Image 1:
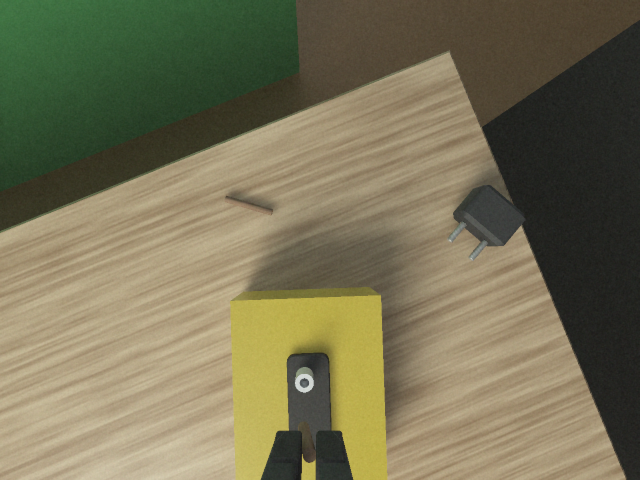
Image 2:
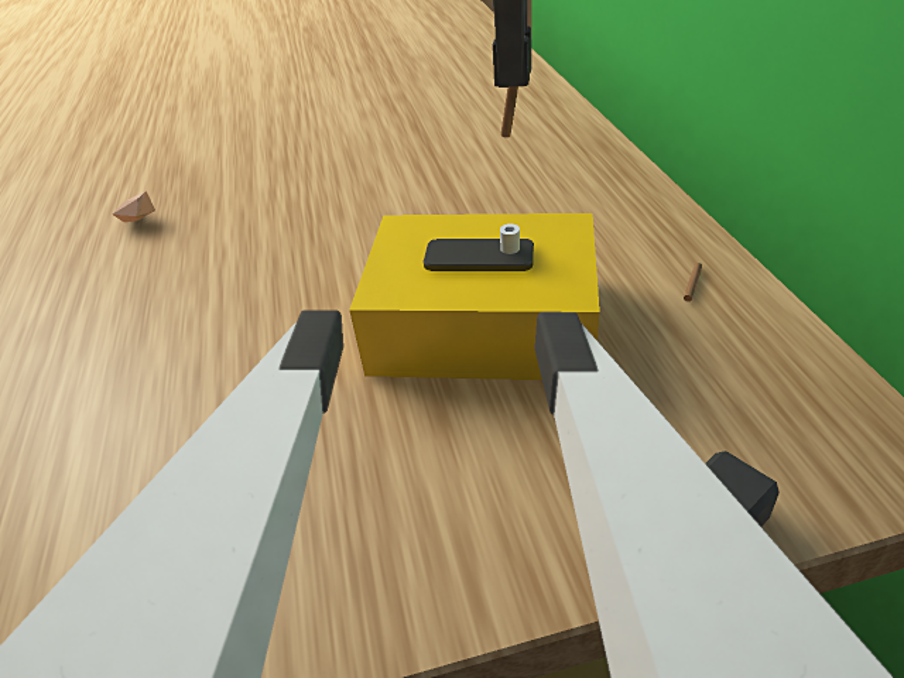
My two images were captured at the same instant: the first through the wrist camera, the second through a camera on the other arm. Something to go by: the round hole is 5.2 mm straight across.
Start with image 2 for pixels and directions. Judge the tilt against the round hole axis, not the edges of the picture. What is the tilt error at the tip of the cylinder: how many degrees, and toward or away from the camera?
5° away from the camera
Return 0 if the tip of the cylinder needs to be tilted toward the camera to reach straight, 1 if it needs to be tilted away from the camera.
0
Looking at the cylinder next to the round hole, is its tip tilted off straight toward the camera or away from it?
Its tip is tilted off away from the camera.
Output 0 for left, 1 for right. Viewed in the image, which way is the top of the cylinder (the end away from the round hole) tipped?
1
